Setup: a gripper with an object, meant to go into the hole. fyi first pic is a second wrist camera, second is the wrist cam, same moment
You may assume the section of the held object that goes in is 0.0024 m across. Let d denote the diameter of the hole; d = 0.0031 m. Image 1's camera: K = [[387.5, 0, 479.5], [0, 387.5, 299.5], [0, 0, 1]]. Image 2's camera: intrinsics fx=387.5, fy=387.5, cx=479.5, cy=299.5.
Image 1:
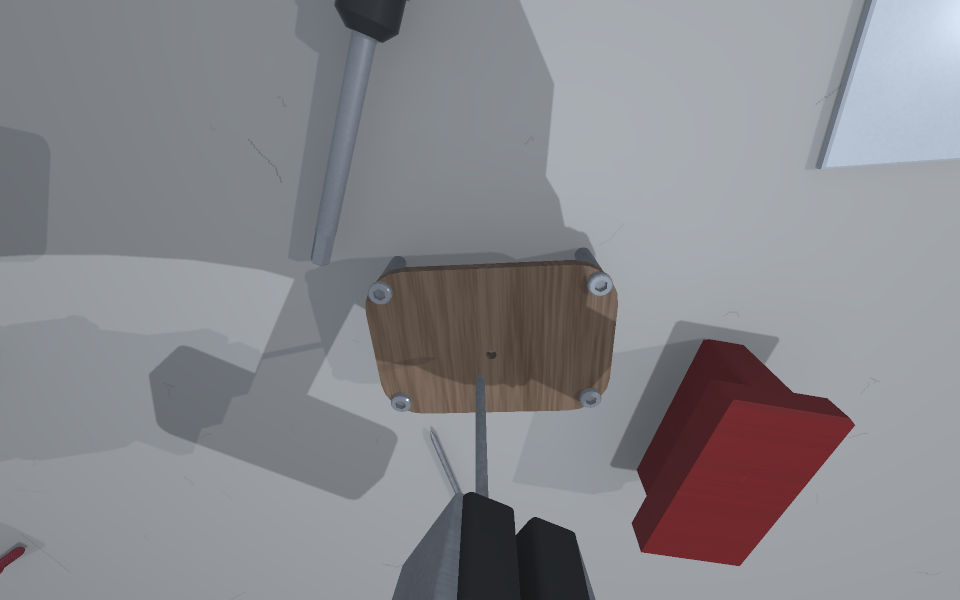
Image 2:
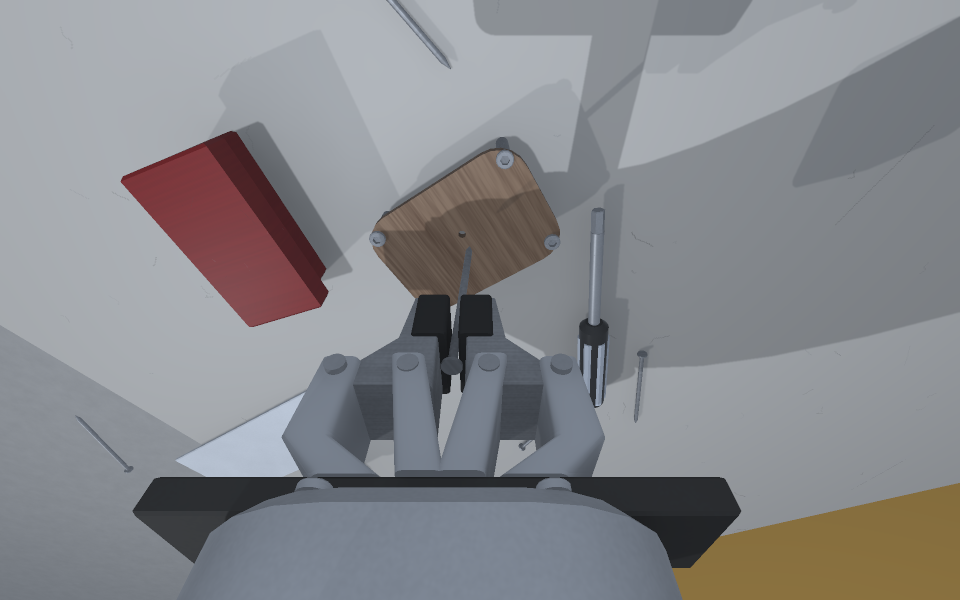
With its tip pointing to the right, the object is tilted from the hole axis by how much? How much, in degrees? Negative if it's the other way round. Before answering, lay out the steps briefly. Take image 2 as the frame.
Tip at [469, 246]
50 mm back along its center line: [456, 333]
If it were straight, that would be at [465, 333]
The difference has a component of 8.9 px to the left
At about 3.71 px/mm, that's 8.9 / 3.71 = 2.4 mm
Its tail end leans asin(2.4 / 50) = 3° that way, so its tip points to the right
So: +3
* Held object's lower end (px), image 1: [480, 373]
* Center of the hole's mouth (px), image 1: [491, 354]
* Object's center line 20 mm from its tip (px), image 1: [480, 430]
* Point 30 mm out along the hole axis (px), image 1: [490, 431]
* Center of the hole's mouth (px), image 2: [462, 234]
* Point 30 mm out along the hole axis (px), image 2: [458, 274]
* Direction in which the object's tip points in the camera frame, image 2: [0.05, -0.58, 0.81]
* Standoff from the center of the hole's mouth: 10.8 mm
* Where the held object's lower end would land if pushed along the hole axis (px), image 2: [470, 234]
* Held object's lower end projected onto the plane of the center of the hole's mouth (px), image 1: [481, 350]
